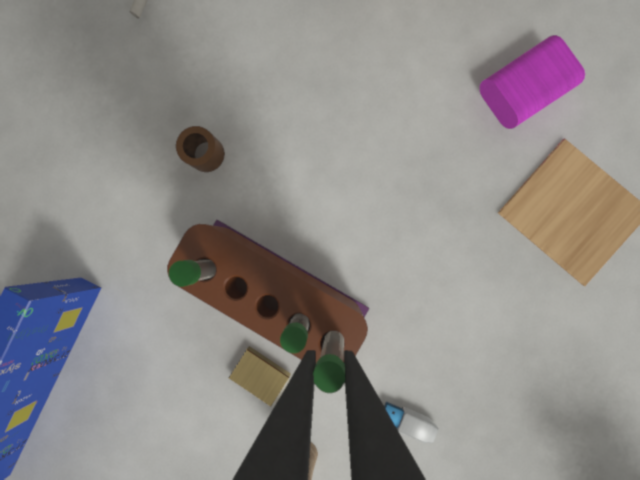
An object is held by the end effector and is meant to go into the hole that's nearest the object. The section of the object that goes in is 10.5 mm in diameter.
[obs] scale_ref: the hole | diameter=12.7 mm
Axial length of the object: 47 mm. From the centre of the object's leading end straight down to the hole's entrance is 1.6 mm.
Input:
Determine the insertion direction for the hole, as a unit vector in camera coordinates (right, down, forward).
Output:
[0.03, 0.02, 1.00]
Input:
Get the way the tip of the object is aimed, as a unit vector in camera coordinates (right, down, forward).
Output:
[0.09, 0.02, 1.00]
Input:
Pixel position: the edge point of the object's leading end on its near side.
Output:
(334, 331)
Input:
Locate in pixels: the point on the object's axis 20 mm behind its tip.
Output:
(332, 352)
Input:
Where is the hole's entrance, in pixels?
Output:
(331, 344)
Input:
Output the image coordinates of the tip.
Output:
(334, 339)
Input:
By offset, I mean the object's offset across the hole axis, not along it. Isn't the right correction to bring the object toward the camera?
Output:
No
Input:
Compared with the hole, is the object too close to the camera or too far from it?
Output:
Too close
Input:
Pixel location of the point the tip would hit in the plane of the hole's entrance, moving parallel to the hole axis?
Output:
(334, 339)
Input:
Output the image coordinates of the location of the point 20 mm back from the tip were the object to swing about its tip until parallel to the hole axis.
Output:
(335, 352)
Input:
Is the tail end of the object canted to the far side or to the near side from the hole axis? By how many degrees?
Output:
0°
